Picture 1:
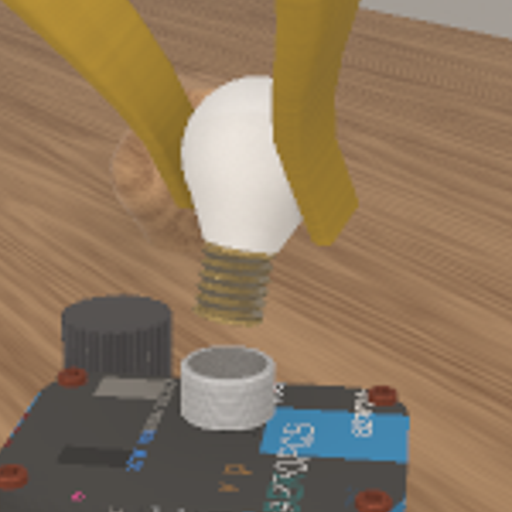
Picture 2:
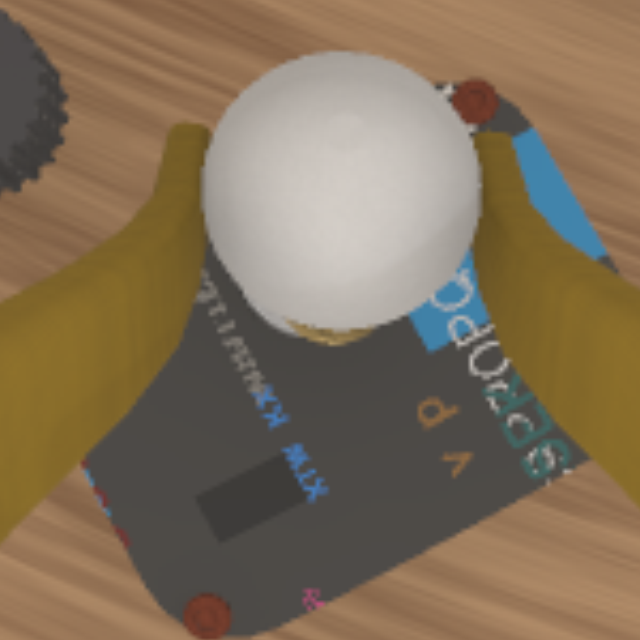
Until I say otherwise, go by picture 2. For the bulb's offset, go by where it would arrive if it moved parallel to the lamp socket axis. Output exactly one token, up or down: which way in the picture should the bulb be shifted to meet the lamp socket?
up
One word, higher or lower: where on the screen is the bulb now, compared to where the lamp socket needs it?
lower
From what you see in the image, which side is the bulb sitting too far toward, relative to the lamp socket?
The right
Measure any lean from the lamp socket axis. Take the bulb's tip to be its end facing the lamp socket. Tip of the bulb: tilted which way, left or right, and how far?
2° to the left
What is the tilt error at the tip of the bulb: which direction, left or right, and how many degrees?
Left, 2°
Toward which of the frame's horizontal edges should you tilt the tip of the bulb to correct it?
Toward the top edge
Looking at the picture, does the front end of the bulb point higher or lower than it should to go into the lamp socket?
lower
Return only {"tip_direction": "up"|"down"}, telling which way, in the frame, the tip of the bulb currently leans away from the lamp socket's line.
{"tip_direction": "down"}
